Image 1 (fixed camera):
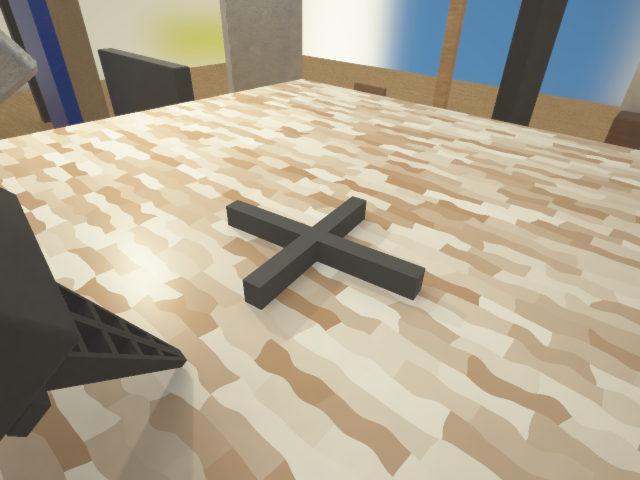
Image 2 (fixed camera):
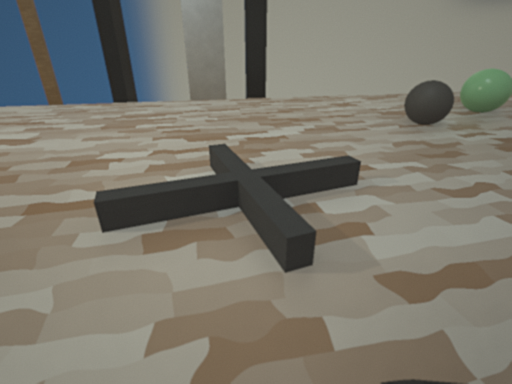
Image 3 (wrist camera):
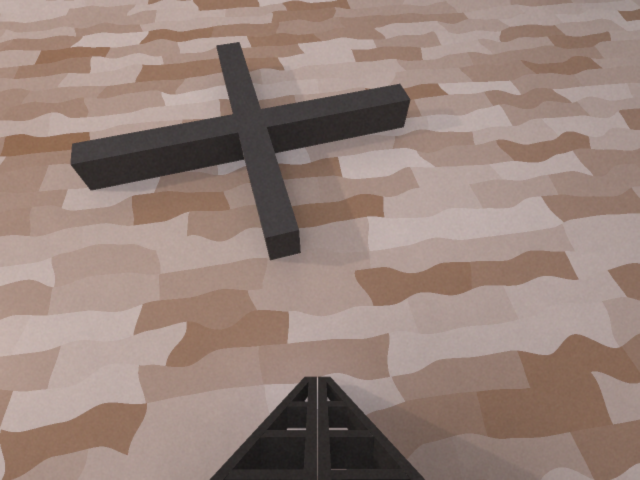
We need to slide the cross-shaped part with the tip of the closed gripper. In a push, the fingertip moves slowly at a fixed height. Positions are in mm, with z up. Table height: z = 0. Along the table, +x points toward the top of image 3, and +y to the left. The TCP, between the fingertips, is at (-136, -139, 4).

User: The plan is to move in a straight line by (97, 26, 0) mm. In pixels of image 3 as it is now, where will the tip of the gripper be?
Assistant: (266, 178)

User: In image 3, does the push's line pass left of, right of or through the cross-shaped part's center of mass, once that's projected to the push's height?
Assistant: Through it

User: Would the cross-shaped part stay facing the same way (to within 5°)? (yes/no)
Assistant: yes
